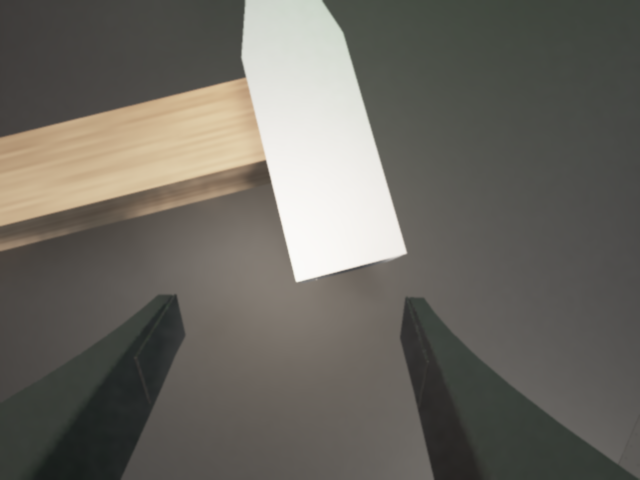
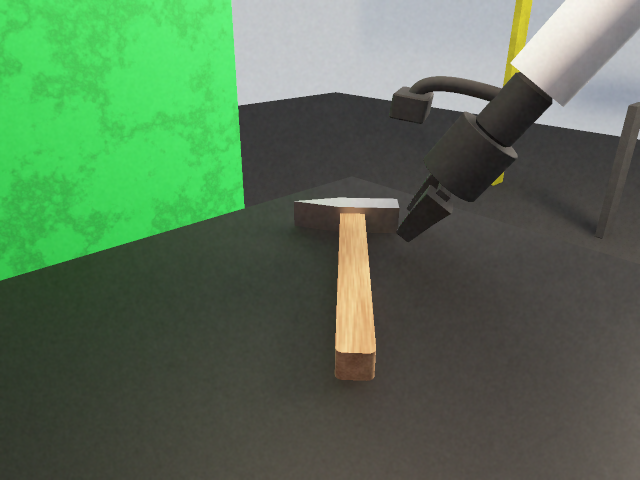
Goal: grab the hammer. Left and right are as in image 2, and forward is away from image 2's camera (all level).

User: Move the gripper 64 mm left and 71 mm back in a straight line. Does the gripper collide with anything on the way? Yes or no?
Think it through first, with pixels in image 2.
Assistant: Path of the gripper's tip: [407, 224] to [351, 253]
Height above the table: 14 mm to 14 mm
After 19 mm, a finger hits the hammer at [397, 213].
Answer: Yes
